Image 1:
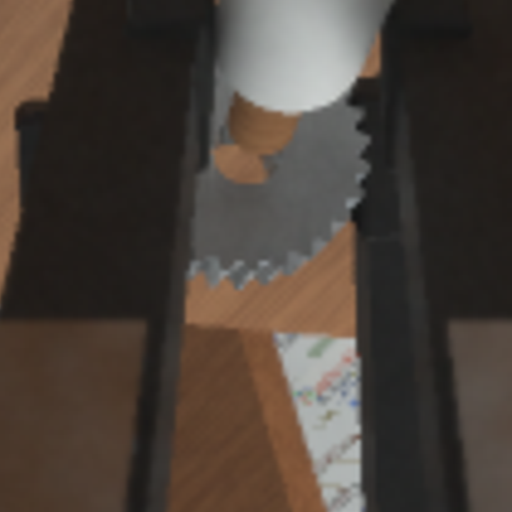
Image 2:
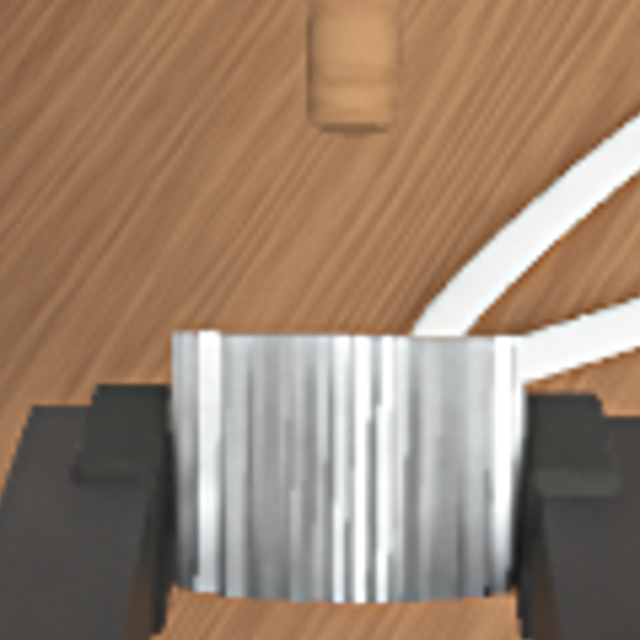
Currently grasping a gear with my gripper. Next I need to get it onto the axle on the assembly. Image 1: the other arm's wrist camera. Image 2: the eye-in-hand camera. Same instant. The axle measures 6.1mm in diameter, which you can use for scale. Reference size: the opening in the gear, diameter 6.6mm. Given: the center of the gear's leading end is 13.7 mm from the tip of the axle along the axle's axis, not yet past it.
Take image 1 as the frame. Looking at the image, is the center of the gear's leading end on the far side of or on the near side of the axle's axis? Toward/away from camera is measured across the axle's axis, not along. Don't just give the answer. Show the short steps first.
Image 1: leading end at (247, 150), axle at (260, 124)
Image 2: leading end at (348, 335), axle at (351, 128)
Let g be the gap along the axis, d the offset away from image 1's camera, and s the offset to the right in image 1
s ≈ -0.4 mm
In image 1 it looks 2.8 mm out along the axis: 0.28 g - 0.96 d = 2.8
In image 2 it looks 13.7 mm out along the axis: 0.98 g + 0.17 d - 0.07 s = 13.7
Solving: g = 13.8 mm, d = 1.1 mm
Answer: Far side
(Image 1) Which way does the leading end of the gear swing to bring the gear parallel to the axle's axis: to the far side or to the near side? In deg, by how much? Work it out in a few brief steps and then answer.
Leading end at (247, 150)
10 mm back along its center line: (238, 166)
If it were straight, that would be at (239, 176)
The difference has a component of 9.4 px to the far side
At about 9.61 px/mm, that's 9.4 / 9.61 = 1.0 mm
Its rear end leans asin(1.0 / 10) = 6° that way, so its leading end points to the near side
Answer: Far side, 6°
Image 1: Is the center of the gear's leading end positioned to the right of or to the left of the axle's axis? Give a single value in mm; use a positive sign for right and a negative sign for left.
-0.4
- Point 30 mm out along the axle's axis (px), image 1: (234, 202)
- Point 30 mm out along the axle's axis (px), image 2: (342, 577)
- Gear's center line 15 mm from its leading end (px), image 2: (344, 557)
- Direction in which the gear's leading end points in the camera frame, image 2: [0.02, -0.99, -0.10]
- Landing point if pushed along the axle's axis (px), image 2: (352, 131)
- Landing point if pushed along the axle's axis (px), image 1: (260, 111)
